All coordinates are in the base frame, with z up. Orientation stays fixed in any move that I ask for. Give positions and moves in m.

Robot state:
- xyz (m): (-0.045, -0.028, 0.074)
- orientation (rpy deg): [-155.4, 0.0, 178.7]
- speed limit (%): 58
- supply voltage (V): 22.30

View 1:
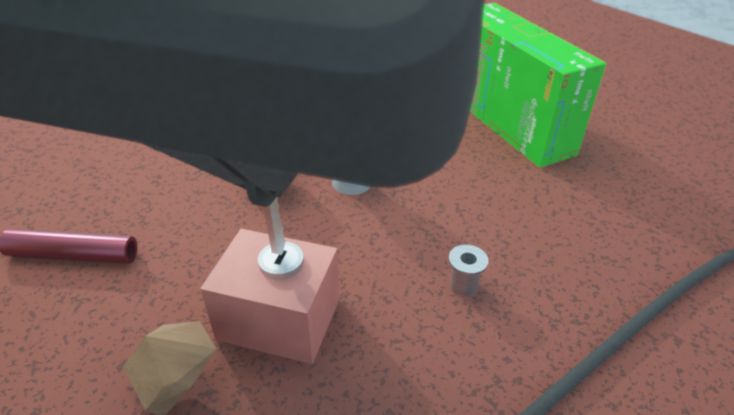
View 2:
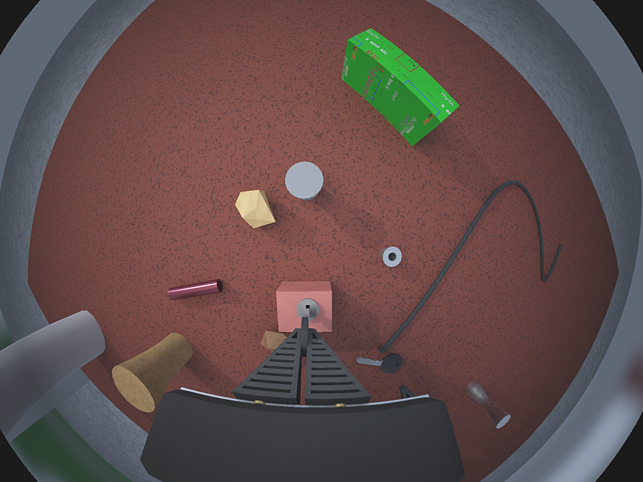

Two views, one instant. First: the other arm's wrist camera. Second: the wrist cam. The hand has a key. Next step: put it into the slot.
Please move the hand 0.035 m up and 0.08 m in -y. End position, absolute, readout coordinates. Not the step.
(-0.045, -0.108, 0.109)

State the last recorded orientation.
[-155.4, 0.0, 178.7]
